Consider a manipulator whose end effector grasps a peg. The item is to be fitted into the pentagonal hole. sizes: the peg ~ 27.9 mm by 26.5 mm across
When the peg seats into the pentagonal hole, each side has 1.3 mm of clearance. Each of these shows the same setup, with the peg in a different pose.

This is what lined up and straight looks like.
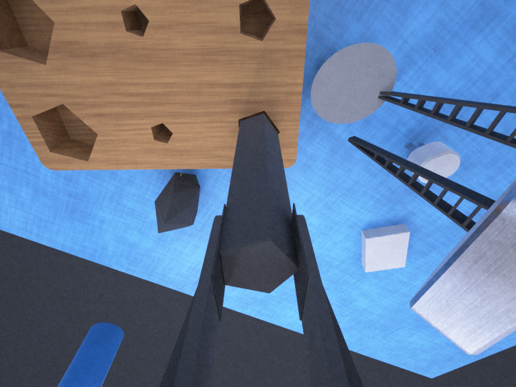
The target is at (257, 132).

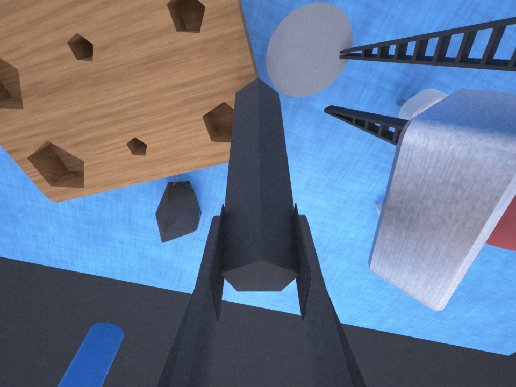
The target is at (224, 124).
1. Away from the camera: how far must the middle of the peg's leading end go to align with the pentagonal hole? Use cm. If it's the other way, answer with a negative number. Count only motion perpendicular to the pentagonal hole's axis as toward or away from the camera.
+2.37
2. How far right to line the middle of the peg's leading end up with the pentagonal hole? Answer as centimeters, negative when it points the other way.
-1.87
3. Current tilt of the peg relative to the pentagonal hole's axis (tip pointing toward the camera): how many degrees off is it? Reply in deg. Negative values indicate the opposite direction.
+13.7

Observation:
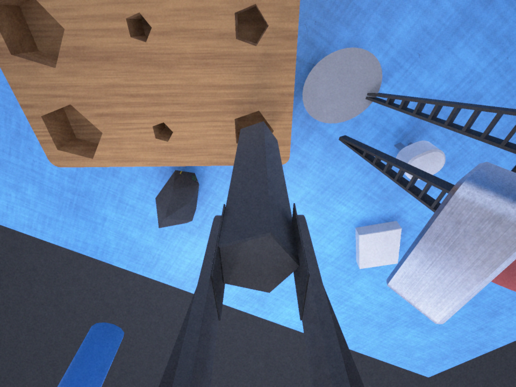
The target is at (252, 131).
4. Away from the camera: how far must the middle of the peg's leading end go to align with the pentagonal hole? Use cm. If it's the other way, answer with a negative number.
-0.23
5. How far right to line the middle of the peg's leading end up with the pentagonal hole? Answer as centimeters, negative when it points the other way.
-0.37
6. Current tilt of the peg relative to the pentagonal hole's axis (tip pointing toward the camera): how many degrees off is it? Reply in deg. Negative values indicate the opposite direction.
-2.5

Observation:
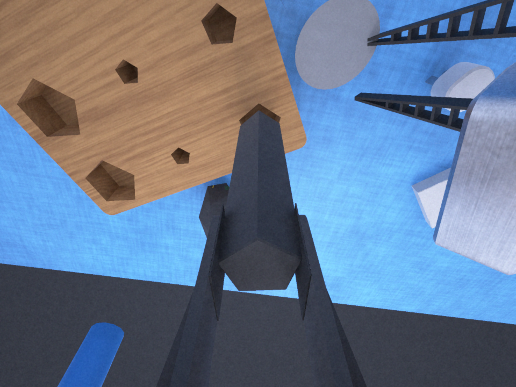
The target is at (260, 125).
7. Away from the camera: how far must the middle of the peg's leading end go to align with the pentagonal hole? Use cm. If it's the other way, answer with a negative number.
+0.03
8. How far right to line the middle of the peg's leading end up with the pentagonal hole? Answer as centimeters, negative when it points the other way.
+0.01
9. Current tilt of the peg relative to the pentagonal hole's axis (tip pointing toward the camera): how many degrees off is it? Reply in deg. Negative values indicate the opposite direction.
+0.5

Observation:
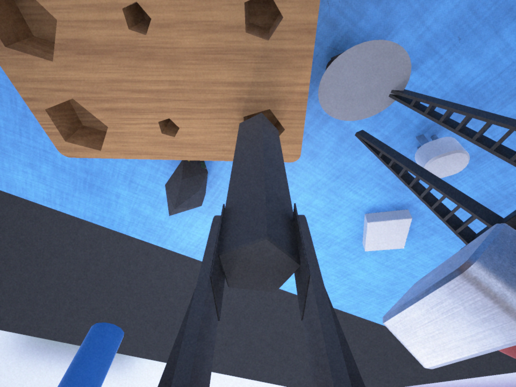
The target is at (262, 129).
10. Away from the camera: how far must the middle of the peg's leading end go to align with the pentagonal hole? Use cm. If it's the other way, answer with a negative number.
-0.14
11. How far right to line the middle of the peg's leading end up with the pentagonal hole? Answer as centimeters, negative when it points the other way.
+0.31
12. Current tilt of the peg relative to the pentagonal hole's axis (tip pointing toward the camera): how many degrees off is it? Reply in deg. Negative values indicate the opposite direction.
-10.0

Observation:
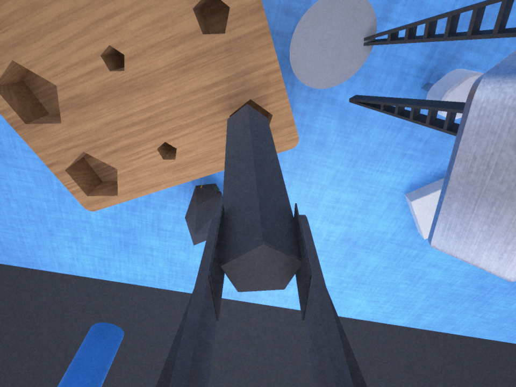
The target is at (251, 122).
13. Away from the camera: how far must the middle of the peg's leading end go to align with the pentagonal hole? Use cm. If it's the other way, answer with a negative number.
0.00
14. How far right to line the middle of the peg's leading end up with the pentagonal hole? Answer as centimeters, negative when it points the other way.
+0.24
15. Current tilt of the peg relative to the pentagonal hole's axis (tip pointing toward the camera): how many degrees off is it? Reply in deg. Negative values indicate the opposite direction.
+4.4

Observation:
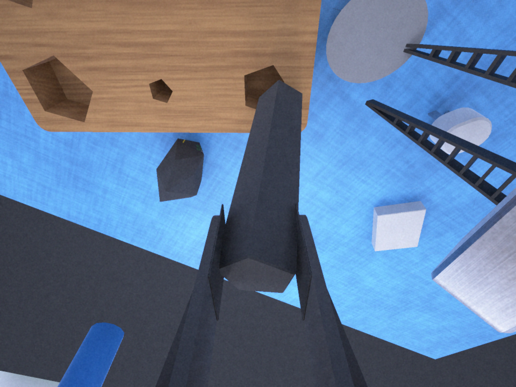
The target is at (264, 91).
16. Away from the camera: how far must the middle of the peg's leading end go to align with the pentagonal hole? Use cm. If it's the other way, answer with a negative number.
-0.63
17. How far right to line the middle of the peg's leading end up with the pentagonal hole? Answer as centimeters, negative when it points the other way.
-1.04
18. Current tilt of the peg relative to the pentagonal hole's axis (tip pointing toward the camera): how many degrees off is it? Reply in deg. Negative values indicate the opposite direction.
+8.7

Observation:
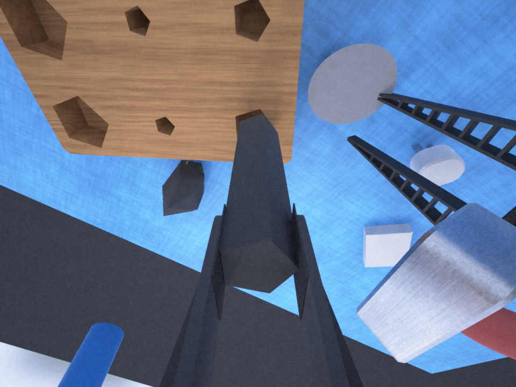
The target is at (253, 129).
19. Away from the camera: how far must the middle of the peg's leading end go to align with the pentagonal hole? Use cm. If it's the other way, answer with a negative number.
+0.18
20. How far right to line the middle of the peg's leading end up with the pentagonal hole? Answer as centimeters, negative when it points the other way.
-0.32
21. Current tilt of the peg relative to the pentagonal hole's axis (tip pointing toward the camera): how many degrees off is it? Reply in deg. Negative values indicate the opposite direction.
-6.1
